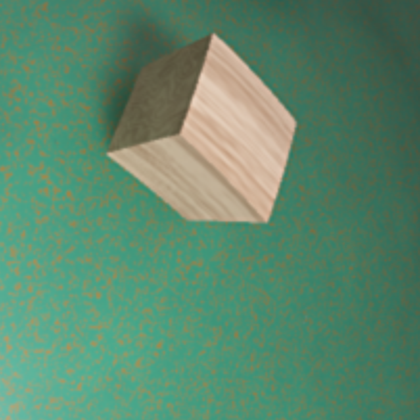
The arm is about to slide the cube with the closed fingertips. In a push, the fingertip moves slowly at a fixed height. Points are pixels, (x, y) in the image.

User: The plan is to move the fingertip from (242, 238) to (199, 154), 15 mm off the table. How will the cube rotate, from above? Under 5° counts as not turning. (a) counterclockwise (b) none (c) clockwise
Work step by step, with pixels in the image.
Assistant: In the image, it goes mostly up.
The center of mass is at (203, 134). Projected to the push's height, it's at (188, 138).
The push's line passes through the center of mass.
Pushing up, through the center of mass, slides it with almost no turn.
Answer: b
